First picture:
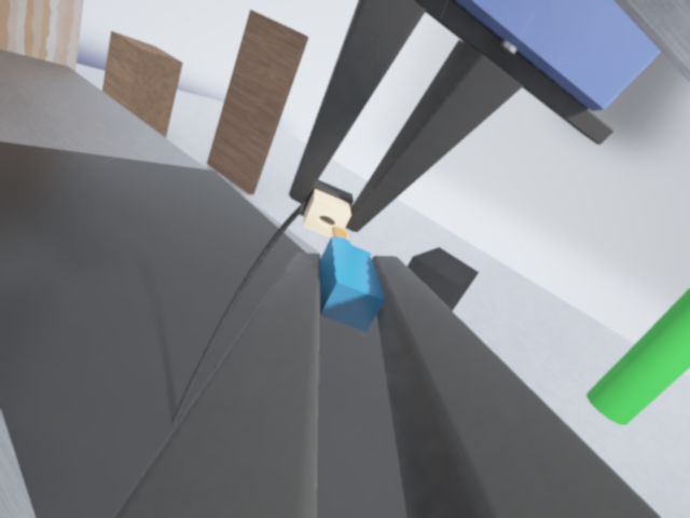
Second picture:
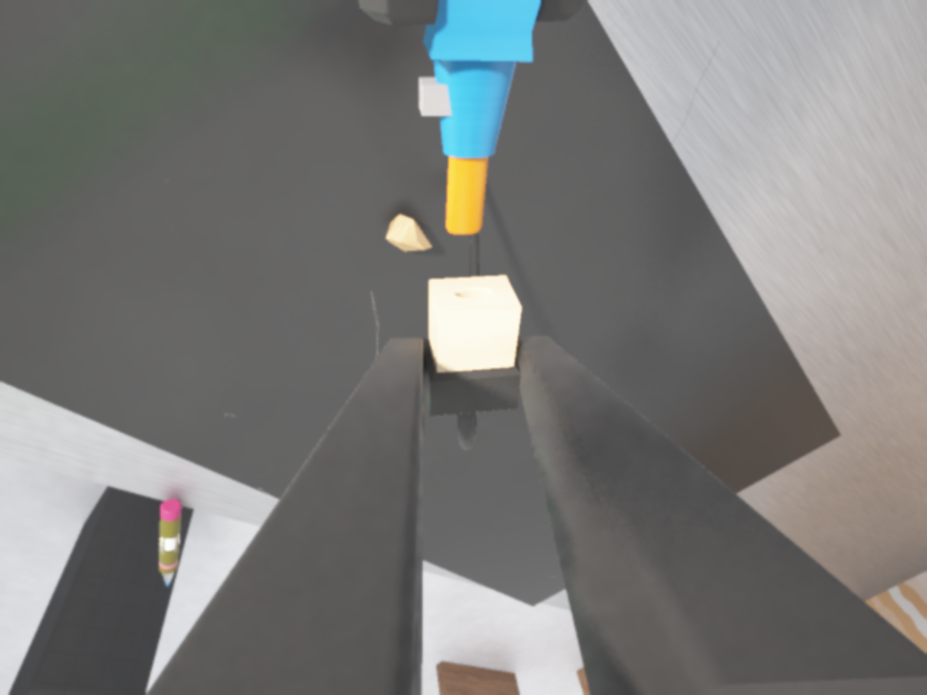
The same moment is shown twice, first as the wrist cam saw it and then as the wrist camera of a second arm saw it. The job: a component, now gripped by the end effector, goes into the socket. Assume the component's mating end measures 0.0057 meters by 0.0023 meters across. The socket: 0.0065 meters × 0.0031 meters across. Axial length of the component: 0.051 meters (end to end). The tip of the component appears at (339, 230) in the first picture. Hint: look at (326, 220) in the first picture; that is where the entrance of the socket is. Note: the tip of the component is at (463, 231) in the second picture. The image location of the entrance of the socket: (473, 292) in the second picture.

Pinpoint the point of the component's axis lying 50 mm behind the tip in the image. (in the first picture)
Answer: (351, 304)
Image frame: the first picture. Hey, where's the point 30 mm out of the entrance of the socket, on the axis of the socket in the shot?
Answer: (327, 257)
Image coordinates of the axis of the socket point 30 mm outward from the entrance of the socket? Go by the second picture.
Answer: (485, 112)
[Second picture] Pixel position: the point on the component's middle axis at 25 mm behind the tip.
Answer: (475, 49)
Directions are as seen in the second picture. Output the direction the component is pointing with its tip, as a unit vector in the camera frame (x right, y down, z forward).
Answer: [-0.04, 0.74, 0.67]
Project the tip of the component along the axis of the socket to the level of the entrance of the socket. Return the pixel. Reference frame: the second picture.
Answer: (460, 303)
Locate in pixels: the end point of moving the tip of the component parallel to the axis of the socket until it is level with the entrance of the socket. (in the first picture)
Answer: (338, 215)
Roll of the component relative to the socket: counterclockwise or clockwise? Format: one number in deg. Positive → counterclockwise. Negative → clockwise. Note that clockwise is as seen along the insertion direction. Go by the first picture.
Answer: -1
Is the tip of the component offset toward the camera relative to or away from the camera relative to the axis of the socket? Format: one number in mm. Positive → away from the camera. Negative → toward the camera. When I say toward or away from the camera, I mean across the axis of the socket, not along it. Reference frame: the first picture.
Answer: -1.7
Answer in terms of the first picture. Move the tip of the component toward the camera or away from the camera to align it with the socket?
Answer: Away
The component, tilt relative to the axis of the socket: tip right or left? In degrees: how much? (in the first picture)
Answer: Left, 1°
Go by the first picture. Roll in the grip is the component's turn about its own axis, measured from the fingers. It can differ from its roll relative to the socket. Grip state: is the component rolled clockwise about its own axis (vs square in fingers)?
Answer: Yes
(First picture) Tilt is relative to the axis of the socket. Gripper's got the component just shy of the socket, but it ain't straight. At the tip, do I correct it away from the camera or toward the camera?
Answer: Toward
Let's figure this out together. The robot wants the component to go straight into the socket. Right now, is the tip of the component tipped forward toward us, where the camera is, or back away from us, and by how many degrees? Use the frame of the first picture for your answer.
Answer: Back away from us, 4 degrees.
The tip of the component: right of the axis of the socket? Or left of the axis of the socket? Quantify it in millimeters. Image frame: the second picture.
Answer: Left, 2.3 mm
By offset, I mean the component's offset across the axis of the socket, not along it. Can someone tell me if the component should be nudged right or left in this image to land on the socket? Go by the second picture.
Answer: It should be nudged right.
